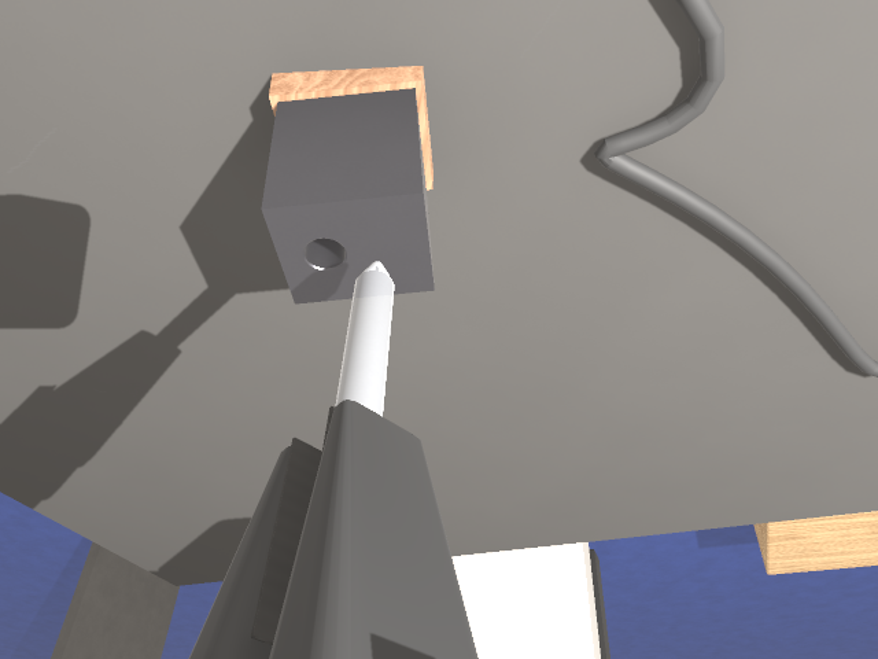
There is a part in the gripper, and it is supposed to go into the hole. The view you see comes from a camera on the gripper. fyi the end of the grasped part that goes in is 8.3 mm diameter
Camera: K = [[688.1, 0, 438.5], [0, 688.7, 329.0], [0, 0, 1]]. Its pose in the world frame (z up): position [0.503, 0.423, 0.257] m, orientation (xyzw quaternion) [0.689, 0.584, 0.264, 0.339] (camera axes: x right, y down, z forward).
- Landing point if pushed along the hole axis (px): [376, 228]
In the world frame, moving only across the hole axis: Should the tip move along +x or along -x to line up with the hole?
+x
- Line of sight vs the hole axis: 44°
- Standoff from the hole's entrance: 11.9 mm
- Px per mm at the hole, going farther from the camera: 3.0
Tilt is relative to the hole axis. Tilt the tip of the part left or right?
Left
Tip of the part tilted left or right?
Right
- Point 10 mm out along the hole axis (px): [323, 285]
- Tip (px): [377, 265]
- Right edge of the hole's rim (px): [345, 255]
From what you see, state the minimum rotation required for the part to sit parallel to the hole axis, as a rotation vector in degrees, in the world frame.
[-3, 9, -1]
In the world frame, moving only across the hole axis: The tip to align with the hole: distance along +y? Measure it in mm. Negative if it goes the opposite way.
-14.0
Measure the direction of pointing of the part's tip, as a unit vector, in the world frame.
[0.15, -0.05, -0.99]
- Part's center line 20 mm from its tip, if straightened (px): [378, 335]
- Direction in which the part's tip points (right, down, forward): [0.01, -0.67, 0.74]
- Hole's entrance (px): [325, 254]
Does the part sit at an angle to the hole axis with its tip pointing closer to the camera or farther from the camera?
Farther
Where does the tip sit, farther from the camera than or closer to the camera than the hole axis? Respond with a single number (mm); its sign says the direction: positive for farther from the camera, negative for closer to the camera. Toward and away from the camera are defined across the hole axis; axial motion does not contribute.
-9.1
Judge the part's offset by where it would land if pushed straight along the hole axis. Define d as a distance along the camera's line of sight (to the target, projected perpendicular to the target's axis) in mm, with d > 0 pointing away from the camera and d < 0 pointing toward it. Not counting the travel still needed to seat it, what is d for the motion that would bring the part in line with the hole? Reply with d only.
9.1
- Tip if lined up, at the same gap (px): [322, 291]
